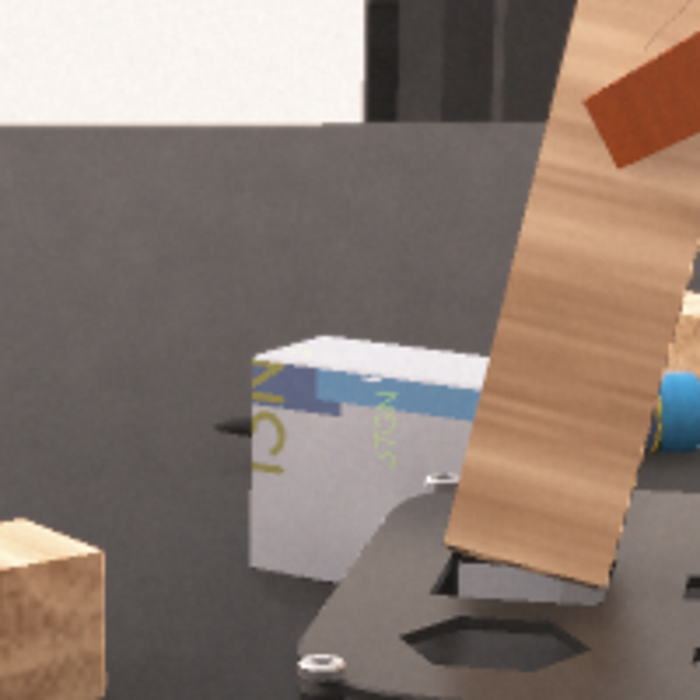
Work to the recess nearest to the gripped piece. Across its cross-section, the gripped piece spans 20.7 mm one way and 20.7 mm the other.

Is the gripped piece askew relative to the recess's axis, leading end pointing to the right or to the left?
Left

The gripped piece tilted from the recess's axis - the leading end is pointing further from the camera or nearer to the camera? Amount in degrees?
Further, 2°

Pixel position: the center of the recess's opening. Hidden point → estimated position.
(525, 576)

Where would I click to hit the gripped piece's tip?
(531, 550)

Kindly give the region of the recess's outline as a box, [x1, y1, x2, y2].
[428, 549, 617, 605]

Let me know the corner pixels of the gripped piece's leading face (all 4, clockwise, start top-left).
(470, 512), (609, 549), (596, 590), (450, 550)

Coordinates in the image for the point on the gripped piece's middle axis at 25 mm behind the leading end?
(579, 363)

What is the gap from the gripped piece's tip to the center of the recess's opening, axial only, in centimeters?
0.34 cm

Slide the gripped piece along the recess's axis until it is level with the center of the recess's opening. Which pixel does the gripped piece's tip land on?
(530, 575)
